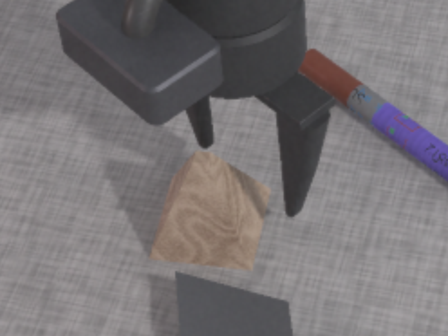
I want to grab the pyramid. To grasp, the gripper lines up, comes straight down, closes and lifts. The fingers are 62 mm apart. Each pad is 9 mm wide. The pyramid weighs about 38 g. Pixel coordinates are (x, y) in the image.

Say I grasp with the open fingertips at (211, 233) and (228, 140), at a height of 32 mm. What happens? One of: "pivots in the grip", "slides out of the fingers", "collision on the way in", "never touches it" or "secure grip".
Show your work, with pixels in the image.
Way in: clear.
The fingers overlap it by 23 mm from their tips.
Width at the pads: 26 mm
Once gripped, the pads press on it about 25° from head-on.
Weight: about 38 g
Center of mass: (208, 205), 7 mm horizontally from the middle of where it's gripped
The pads can hold that.
Answer: secure grip
